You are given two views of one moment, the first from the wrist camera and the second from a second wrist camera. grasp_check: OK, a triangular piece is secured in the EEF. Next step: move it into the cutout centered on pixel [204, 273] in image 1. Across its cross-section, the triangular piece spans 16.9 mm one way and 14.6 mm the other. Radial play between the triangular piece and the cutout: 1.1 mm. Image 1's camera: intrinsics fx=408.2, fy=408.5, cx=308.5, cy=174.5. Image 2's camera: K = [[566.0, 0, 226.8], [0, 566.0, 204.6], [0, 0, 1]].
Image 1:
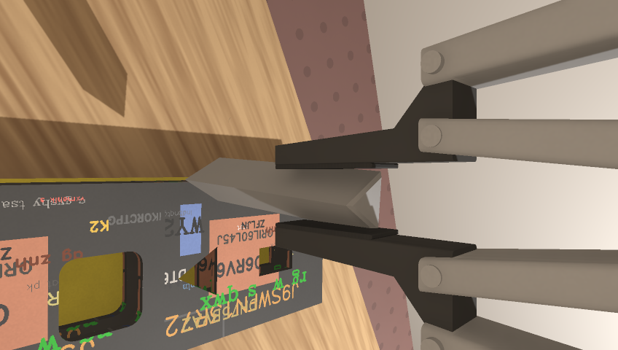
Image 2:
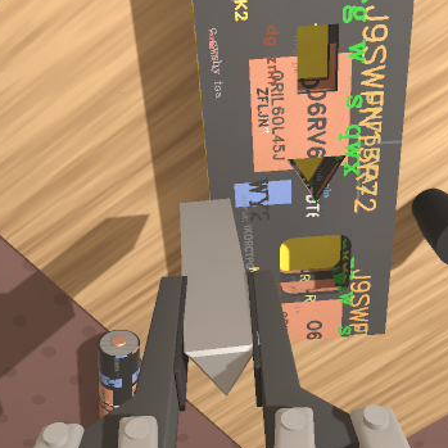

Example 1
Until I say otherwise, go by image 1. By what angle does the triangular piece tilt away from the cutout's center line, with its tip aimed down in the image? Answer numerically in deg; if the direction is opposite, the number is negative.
-3
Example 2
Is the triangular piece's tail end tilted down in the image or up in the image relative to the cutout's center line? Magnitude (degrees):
Down, 3°
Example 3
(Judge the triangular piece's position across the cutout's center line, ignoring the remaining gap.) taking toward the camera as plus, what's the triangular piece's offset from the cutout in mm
+17.0 mm
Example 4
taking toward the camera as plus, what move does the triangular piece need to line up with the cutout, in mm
-17.0 mm
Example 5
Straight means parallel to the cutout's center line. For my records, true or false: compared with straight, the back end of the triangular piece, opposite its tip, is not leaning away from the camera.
False
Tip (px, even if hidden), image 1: (206, 179)
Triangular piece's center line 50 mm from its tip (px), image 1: (300, 193)
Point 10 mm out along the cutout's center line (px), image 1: (218, 278)
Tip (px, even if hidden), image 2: (205, 212)
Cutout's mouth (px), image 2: (316, 173)
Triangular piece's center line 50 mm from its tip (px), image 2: (216, 299)
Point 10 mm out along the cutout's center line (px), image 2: (321, 185)
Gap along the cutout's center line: 10.9 mm
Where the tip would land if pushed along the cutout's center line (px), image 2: (205, 197)
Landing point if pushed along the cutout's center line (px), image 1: (191, 178)
